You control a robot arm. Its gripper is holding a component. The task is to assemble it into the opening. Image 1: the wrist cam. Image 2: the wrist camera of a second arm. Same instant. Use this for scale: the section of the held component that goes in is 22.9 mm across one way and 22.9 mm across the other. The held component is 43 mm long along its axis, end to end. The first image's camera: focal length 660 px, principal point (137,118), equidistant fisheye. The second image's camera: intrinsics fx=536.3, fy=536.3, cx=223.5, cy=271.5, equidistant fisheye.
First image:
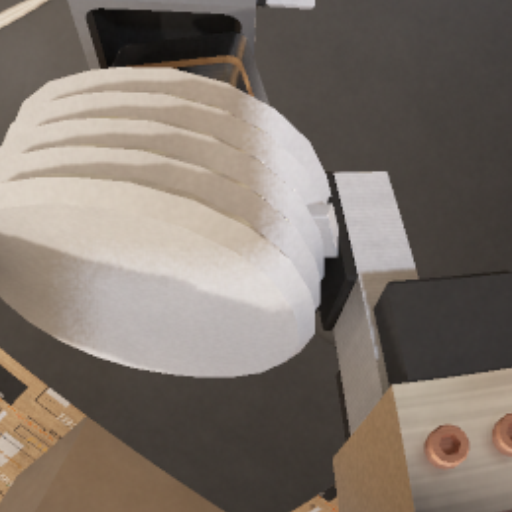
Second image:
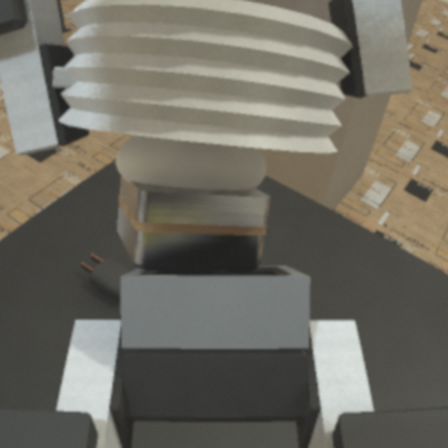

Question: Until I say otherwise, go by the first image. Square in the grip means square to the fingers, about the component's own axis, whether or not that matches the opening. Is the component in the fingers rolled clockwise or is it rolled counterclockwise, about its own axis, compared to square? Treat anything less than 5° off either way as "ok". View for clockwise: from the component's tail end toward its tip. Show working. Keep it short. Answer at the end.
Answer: Across its tip, its midline runs from (144,91) to (261,81)
Square in the fingers, that would run from (139,75) to (262,98)
So it's rolled about 21° counterclockwise
So: counterclockwise
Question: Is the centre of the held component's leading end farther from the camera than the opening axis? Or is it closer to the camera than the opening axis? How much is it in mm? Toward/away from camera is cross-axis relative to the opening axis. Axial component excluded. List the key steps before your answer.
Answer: The first image: tip at (200,86), opening at (167,56)
The second image: tip at (183,250), opening at (215,270)
Let g be the gap along the axis, d the offset away from the first image's camera, and s the offset to the right in the first image
s ≈ 6.4 mm
In the first image it looks 4.4 mm out along the axis: 0.83 g + 0.55 d - 0.02 s = 4.4
In the second image it looks 3.6 mm out along the axis: 1.0 g + 0.07 d + 0.01 s = 3.6
Solving: g = 3.3 mm, d = 3.2 mm
So: farther, 3.2 mm
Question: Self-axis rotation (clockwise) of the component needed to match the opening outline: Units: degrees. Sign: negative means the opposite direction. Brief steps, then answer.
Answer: Across its tip, its midline runs from (144,91) to (261,81)
Matched to the opening, that would run from (140,77) to (262,96)
So it's rolled about 19° counterclockwise
So: +19
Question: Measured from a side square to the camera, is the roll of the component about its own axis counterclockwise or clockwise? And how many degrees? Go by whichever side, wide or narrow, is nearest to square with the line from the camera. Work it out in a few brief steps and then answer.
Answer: Across its tip, its midline runs from (144,91) to (261,81)
Square to the camera, that would run from (140,68) to (260,106)
So it's rolled about 31° counterclockwise
So: counterclockwise, 31°
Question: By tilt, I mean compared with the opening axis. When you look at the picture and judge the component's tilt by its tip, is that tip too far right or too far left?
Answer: The tip is too far right.
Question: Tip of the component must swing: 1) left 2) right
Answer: 1
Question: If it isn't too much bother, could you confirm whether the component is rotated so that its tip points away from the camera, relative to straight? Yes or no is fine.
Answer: Yes
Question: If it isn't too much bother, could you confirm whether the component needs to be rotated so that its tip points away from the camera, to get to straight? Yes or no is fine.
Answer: No
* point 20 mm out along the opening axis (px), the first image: (151,162)
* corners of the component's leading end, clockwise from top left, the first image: (121,45), (243,30), (275,126), (164,133)
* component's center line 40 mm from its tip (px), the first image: (135,288)
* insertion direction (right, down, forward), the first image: [0.14, -0.87, 0.47]
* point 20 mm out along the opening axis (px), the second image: (215,159)
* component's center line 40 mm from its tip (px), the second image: (208,34)
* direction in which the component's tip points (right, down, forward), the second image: [-0.12, 0.94, 0.32]
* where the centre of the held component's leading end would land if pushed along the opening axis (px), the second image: (183,268)
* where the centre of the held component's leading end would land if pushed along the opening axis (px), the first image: (202,70)
